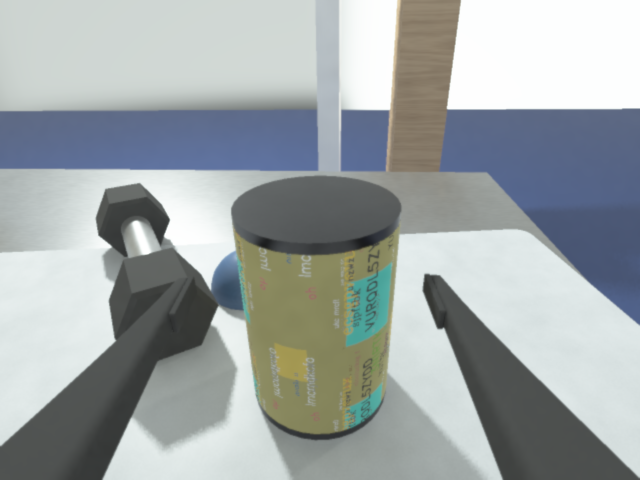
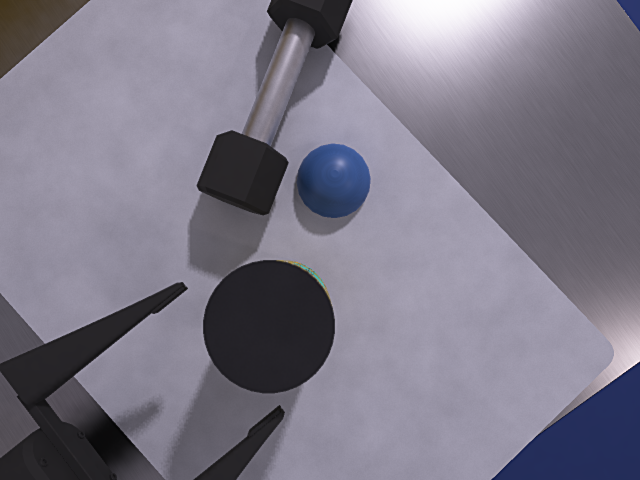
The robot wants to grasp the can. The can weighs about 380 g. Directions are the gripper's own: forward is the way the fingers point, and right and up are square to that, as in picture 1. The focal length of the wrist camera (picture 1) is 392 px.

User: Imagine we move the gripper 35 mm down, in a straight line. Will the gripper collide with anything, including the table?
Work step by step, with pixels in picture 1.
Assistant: Path of the gripper's tip: (309, 283) to (311, 349)
Height above the table: 88 mm to 53 mm
Nothing is in the way.
Answer: No

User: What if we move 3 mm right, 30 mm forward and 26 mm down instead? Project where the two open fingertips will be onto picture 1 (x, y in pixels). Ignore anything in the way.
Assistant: (228, 293) and (410, 290)
